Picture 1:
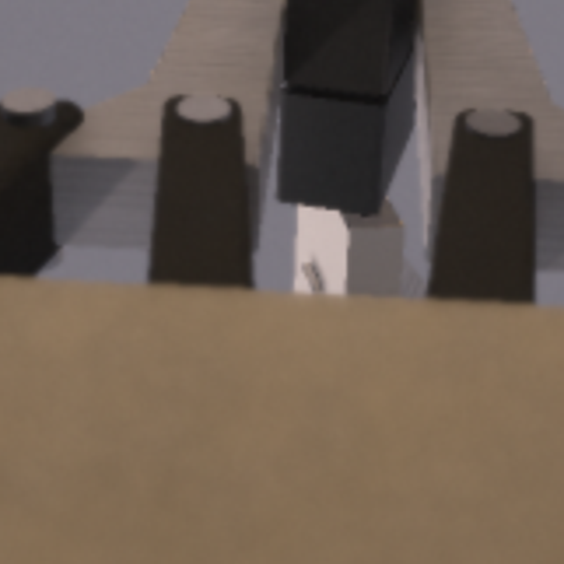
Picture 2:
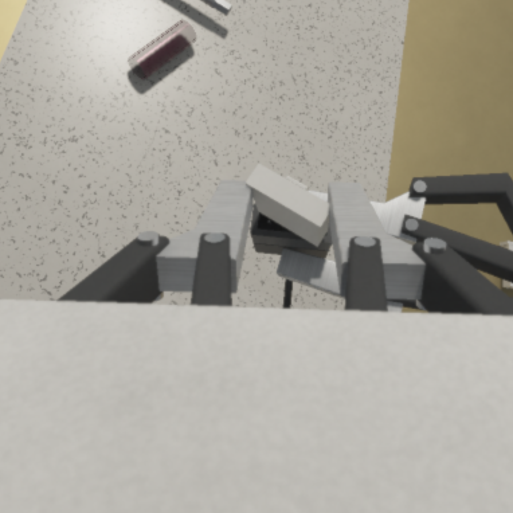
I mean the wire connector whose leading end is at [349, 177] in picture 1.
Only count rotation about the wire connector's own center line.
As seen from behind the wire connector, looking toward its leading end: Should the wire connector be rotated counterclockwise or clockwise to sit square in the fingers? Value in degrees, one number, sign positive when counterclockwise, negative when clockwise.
+30.8
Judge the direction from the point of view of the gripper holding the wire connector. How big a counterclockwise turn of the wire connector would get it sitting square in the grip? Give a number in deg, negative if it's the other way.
+30.8
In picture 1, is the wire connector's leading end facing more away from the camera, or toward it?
toward
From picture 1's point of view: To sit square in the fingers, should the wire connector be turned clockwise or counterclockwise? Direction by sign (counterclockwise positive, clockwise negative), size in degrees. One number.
-30.8
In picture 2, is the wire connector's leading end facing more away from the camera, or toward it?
away
